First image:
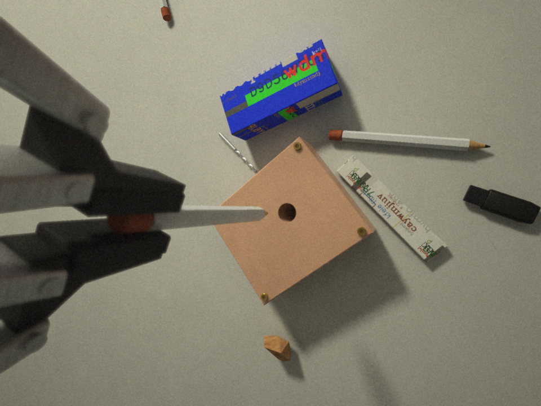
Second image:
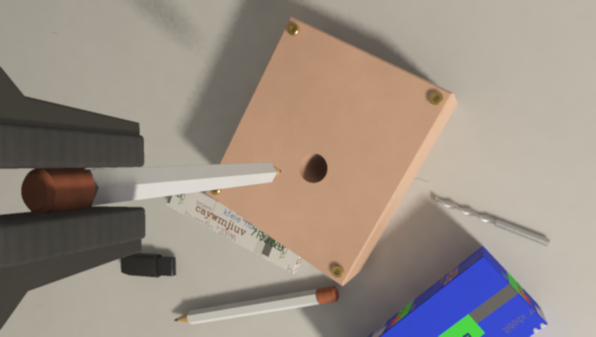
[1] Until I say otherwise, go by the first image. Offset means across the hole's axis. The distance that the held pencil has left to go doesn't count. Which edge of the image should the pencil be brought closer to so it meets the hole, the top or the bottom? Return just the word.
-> bottom

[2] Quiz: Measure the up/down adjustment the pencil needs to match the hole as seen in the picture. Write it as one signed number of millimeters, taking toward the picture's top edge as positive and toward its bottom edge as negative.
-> -0.9 mm

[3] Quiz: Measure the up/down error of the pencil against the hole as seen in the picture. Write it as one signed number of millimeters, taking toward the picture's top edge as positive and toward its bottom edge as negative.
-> +0.9 mm
